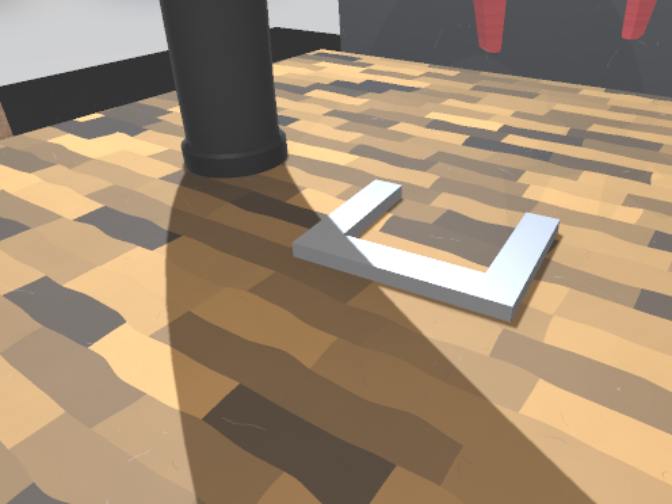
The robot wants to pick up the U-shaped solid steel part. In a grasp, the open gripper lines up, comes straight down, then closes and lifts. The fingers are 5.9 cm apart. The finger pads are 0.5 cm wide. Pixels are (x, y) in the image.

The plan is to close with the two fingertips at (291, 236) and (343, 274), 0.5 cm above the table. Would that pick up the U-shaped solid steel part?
No
